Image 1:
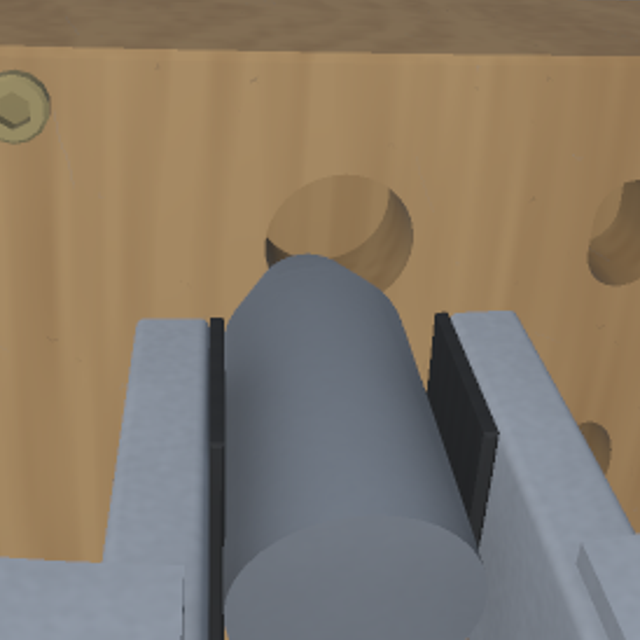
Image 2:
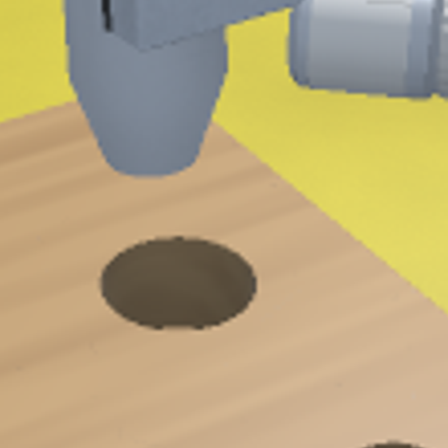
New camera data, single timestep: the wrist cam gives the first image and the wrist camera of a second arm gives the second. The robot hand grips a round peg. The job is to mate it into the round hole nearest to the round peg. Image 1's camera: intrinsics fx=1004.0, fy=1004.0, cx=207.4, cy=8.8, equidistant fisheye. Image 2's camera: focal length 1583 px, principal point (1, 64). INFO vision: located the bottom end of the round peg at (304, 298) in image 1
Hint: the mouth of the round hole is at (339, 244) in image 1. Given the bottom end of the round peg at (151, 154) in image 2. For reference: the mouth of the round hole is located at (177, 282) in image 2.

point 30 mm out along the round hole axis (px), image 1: (406, 416)
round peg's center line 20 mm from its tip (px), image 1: (327, 428)
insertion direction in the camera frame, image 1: [-0.05, -0.22, 0.97]
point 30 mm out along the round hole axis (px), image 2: (172, 7)
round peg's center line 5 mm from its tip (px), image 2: (149, 108)
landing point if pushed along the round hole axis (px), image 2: (153, 254)
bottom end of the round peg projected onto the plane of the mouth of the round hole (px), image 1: (288, 241)
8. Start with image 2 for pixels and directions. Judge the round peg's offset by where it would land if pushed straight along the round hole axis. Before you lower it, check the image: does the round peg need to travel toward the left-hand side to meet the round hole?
No
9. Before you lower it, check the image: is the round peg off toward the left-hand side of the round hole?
Yes
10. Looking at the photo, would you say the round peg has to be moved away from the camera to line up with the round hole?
No
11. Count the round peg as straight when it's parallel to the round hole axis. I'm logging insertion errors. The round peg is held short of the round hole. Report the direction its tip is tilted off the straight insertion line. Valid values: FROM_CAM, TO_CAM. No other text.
TO_CAM
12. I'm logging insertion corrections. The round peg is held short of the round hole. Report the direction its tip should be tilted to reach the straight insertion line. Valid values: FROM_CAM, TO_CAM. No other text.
FROM_CAM
